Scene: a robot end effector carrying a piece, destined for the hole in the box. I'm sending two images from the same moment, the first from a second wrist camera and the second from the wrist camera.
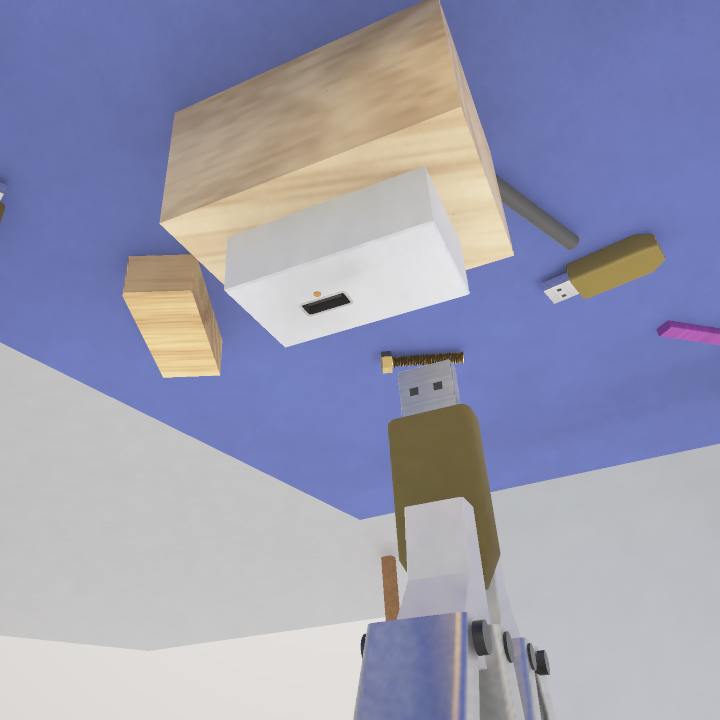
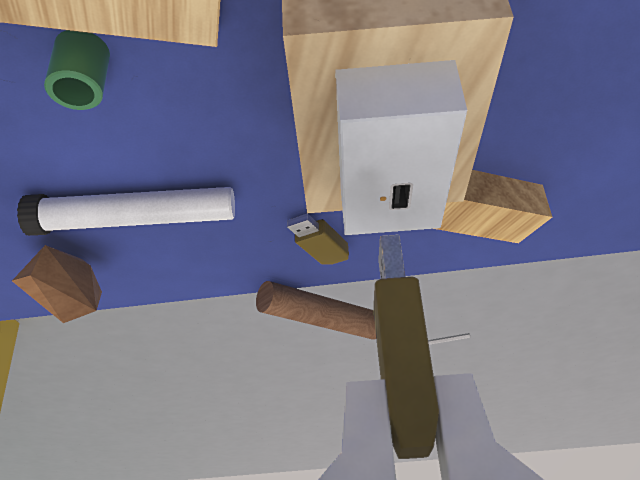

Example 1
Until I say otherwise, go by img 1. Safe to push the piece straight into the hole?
Not yet. Move the piece 22.9 mm to the left and 17.6 mm further from the camera. Then guide it straight in.
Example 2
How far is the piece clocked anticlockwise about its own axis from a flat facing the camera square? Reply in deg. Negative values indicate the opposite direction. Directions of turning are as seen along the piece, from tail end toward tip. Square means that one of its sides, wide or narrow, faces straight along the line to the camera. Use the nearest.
15
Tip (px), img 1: (426, 369)
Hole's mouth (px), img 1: (326, 304)
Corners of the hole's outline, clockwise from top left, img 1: (301, 305), (343, 292), (351, 302), (309, 315)
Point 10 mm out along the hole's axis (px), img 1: (327, 335)
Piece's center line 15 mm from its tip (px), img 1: (434, 432)
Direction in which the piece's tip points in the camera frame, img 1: [-0.05, -0.86, 0.51]
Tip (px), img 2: (388, 247)
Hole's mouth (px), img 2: (400, 196)
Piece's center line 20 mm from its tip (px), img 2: (398, 327)
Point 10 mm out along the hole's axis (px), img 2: (404, 224)
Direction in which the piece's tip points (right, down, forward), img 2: [-0.05, -0.86, 0.51]
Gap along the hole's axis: 32.4 mm
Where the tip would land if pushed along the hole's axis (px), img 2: (374, 140)
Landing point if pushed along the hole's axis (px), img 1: (411, 254)
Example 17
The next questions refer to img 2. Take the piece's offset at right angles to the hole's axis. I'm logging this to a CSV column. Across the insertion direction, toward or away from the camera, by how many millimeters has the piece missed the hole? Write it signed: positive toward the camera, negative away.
28.4
